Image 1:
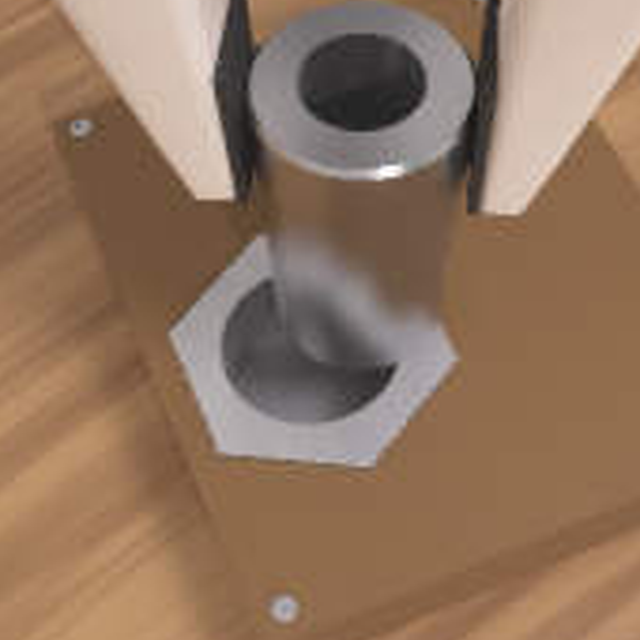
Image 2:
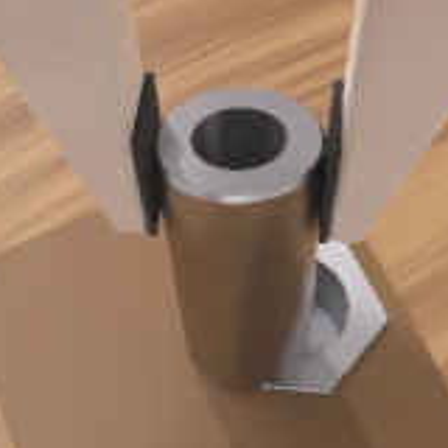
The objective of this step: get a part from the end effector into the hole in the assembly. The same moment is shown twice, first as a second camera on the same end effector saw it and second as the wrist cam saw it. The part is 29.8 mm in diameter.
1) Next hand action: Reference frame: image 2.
Swing the part's top 4° nearer to the camera, pivoting on its lower end. Shift the part 8.4 mm to the right and 9.2 mm further from the camera. Then slide it straight in.
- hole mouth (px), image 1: (310, 342)
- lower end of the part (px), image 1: (360, 295)
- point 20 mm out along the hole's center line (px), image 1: (303, 287)
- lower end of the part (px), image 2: (247, 333)
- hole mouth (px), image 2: (283, 304)
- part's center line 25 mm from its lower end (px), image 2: (244, 273)
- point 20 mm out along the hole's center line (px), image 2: (286, 261)
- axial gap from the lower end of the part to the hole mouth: 1.3 mm
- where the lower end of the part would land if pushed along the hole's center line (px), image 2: (247, 336)
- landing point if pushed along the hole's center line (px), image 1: (360, 299)
